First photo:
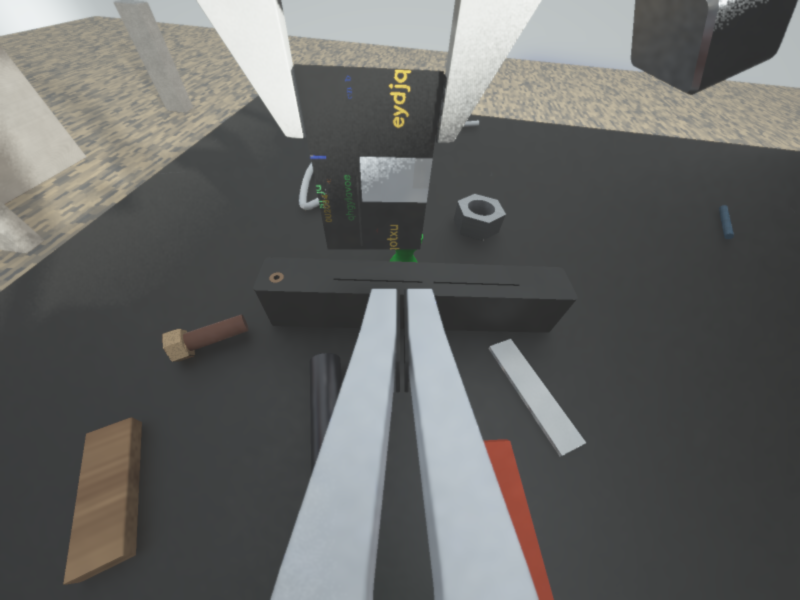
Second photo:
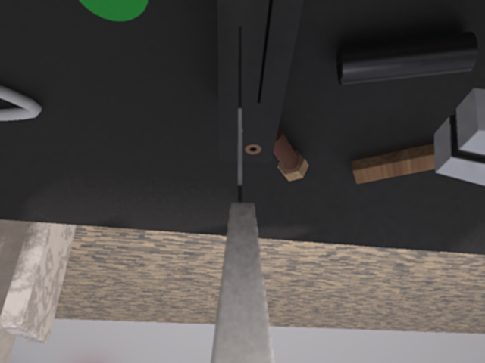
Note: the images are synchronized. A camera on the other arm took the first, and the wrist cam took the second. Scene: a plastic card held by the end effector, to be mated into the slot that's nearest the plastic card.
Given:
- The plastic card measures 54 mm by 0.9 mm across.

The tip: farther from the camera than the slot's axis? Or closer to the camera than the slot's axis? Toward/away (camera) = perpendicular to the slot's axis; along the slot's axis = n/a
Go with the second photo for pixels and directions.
Farther

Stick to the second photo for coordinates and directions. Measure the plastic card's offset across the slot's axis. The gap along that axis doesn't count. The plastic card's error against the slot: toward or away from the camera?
Away

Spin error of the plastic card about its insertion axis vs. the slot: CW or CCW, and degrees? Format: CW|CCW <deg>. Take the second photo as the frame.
CCW 3
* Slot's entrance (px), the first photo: [378, 280]
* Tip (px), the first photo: [374, 249]
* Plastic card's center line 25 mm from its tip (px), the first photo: [373, 212]
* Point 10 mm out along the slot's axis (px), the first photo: [378, 269]
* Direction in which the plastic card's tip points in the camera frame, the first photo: [-0.05, 0.63, 0.78]
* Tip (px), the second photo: [240, 91]
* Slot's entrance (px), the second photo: [264, 53]
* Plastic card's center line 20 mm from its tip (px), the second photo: [240, 136]
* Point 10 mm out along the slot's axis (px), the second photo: [265, 72]
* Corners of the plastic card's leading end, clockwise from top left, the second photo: [238, 30], [241, 30], [241, 136], [239, 136]
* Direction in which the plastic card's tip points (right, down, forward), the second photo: [0.00, -0.86, 0.51]
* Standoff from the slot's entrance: 0.0176 m
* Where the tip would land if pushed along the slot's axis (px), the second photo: [240, 57]
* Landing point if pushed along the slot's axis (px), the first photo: [374, 270]

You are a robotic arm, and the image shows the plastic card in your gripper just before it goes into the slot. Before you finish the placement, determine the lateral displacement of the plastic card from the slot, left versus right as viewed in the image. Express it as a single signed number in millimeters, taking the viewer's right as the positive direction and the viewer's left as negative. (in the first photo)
-2.0 mm
